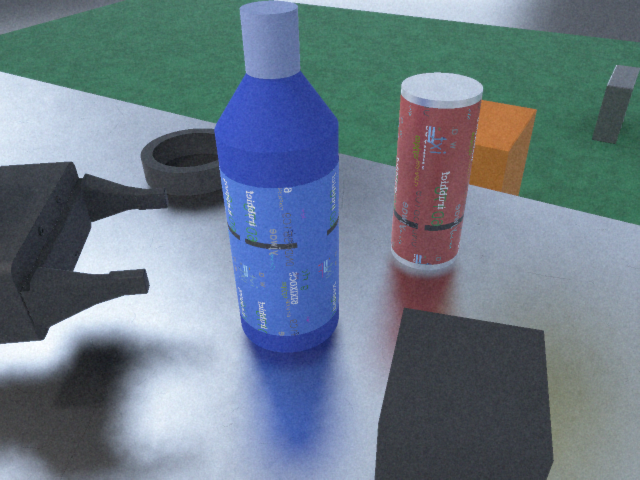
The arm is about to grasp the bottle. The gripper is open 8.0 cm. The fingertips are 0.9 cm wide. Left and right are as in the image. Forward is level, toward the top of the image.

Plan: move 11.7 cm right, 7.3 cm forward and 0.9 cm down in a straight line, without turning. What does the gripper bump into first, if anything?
The bottle
